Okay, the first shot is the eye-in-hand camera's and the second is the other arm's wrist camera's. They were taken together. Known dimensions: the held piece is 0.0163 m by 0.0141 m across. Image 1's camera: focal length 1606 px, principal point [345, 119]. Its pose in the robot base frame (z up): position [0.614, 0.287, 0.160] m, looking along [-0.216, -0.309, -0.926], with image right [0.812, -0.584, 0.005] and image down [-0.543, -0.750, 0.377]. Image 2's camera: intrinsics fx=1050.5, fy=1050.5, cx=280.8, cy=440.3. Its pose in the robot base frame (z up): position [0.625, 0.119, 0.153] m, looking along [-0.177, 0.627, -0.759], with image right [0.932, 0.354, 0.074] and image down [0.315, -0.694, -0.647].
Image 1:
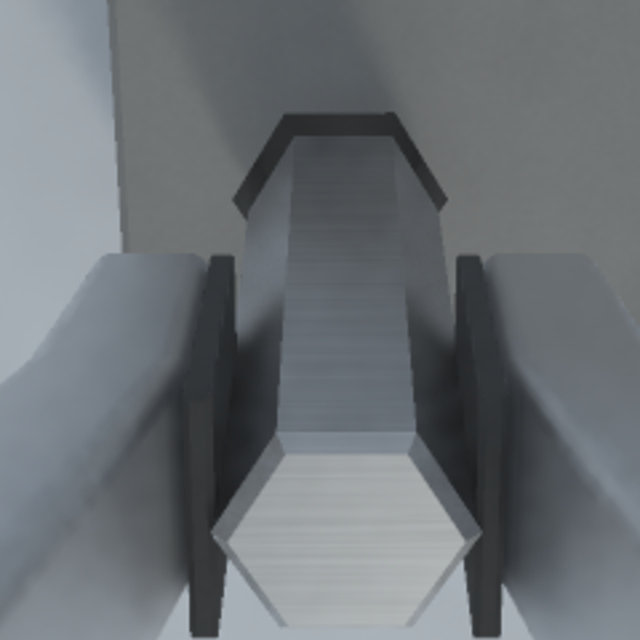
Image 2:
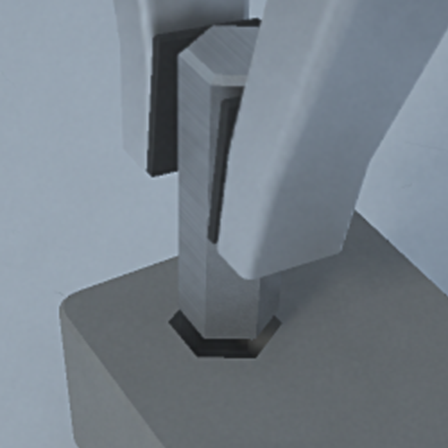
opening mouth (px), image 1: [340, 199]
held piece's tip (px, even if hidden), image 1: [343, 207]
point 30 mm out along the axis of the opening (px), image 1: [340, 380]
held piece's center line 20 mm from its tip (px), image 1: [344, 322]
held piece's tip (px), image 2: [228, 312]
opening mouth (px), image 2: [225, 322]
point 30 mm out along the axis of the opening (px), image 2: [232, 170]
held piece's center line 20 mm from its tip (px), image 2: [233, 214]
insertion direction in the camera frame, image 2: [-0.07, 0.65, 0.76]
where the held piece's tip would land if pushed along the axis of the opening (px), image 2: [228, 323]
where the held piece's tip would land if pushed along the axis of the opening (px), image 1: [343, 196]

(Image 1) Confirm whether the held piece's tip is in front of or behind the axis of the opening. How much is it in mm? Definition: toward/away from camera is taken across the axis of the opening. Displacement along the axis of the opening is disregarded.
0.3 mm in front
